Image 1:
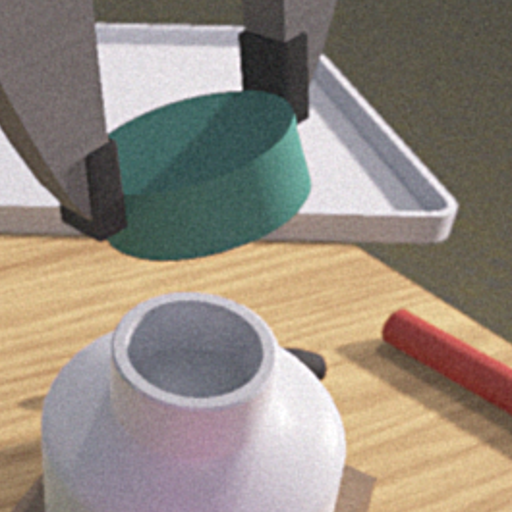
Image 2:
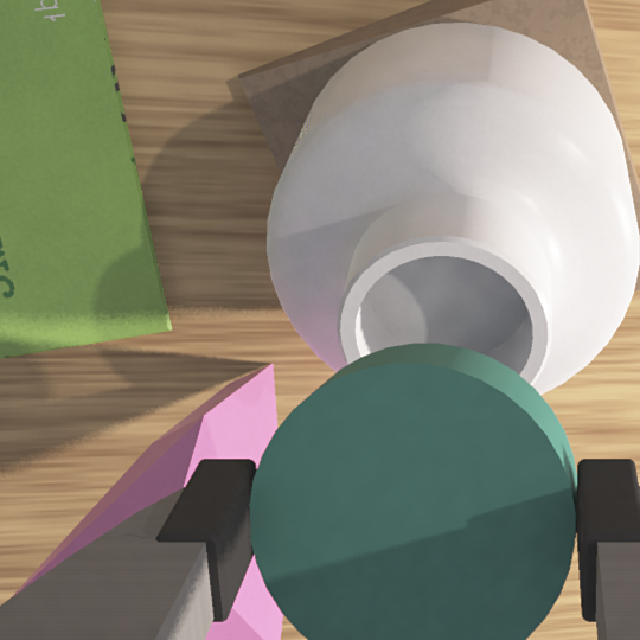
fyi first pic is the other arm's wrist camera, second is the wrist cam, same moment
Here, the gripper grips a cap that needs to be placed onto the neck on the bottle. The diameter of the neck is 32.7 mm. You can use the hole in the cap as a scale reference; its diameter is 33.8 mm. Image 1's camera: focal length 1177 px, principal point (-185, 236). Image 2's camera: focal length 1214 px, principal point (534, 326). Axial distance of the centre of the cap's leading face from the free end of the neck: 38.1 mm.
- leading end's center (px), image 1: (204, 206)
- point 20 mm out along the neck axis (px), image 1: (198, 277)
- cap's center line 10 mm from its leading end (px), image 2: (416, 514)
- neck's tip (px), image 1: (193, 347)
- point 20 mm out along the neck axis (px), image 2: (435, 409)
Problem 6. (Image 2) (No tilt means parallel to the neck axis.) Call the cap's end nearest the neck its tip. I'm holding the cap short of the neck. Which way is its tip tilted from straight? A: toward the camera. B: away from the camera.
B
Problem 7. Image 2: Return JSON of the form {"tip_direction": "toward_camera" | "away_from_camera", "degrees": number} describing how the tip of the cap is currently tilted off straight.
{"tip_direction": "away_from_camera", "degrees": 21}
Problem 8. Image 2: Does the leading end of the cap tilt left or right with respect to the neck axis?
right
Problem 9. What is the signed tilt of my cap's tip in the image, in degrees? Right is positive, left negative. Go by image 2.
6°
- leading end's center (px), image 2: (428, 489)
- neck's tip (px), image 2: (444, 335)
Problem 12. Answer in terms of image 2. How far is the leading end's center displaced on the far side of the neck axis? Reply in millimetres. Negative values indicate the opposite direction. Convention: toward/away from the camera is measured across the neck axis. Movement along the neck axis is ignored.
-0.2
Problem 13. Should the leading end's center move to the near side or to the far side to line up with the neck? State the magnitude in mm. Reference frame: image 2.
0.2 mm to the far side
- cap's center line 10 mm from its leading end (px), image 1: (190, 159)
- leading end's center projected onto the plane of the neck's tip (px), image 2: (446, 334)
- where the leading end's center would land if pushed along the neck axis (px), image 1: (194, 346)
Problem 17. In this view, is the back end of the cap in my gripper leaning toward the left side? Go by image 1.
Yes
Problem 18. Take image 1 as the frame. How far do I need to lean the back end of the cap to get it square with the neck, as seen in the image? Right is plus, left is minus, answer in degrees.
18°
